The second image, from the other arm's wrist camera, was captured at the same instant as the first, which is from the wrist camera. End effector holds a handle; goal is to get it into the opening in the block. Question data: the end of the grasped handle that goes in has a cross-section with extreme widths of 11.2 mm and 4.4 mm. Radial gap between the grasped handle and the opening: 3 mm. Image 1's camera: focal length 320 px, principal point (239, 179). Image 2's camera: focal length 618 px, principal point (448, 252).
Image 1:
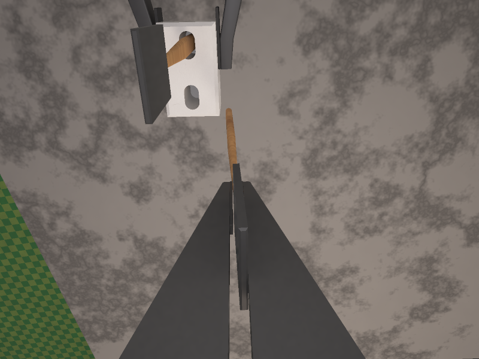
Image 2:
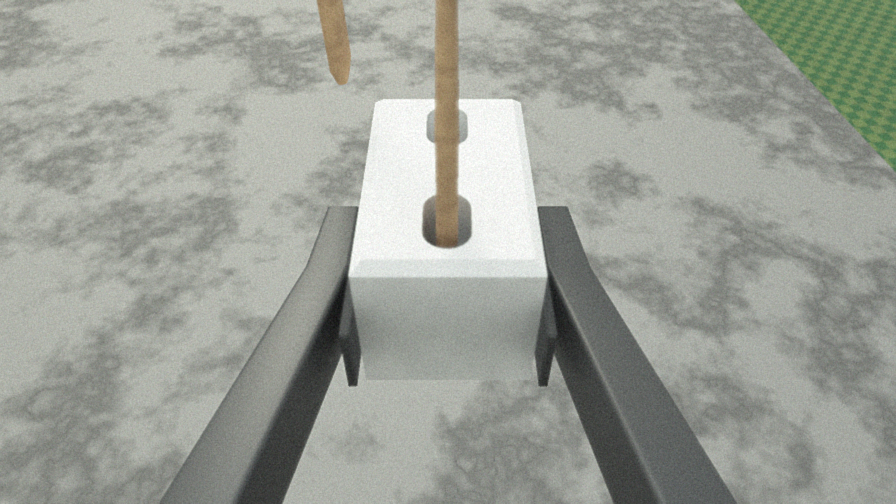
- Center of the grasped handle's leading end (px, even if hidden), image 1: (228, 114)
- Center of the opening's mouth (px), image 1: (191, 97)
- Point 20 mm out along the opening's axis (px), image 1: (188, 104)
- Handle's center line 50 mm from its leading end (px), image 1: (231, 139)
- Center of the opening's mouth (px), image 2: (447, 125)
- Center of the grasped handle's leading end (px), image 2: (343, 77)
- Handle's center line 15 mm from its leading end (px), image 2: (333, 18)
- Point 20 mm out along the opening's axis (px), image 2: (447, 48)
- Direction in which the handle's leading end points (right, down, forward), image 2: [0.04, 0.70, 0.71]
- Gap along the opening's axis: 6.8 mm
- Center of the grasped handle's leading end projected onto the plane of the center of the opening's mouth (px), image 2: (346, 101)
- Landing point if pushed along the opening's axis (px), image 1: (228, 111)
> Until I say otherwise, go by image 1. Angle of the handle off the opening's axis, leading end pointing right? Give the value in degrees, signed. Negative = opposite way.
-2
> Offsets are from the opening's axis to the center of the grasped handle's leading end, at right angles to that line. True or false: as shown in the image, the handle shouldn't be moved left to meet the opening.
False
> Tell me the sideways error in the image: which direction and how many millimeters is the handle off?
Right, 27.6 mm
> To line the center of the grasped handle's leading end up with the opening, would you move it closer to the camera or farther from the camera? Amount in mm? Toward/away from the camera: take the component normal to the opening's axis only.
Closer, 3.1 mm
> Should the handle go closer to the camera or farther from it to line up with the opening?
Closer
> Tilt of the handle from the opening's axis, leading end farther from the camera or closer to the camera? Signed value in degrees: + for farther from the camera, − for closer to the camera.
1
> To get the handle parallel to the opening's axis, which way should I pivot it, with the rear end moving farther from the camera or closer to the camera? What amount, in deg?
Farther, 1°
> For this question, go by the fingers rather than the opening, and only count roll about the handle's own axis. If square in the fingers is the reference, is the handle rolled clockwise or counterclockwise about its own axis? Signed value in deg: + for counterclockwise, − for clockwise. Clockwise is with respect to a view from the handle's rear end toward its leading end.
0
